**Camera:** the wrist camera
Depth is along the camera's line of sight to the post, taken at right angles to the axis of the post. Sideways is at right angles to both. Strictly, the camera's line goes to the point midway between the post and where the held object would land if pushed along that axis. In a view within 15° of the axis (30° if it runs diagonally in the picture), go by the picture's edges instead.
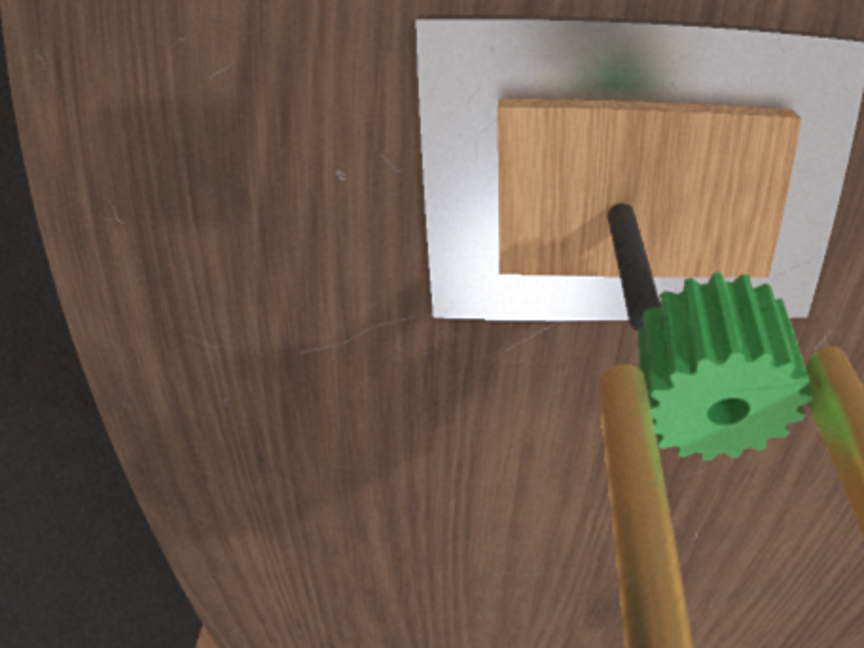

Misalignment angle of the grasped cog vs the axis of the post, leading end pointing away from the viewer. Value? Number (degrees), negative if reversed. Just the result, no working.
-4
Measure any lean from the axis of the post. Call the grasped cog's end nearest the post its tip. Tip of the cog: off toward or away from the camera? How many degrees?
Toward, 4°
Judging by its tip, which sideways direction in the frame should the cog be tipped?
Left
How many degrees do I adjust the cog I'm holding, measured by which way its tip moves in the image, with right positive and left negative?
-5°
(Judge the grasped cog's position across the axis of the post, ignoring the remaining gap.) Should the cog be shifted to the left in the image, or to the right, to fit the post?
It should be shifted to the left.
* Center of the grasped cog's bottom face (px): (713, 331)
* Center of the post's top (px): (647, 322)
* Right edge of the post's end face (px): (657, 319)
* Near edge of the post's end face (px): (644, 315)
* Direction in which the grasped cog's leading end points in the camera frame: [0.06, -0.57, 0.82]
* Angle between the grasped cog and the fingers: 7 degrees
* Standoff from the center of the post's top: 10.2 mm
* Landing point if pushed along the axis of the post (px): (703, 304)
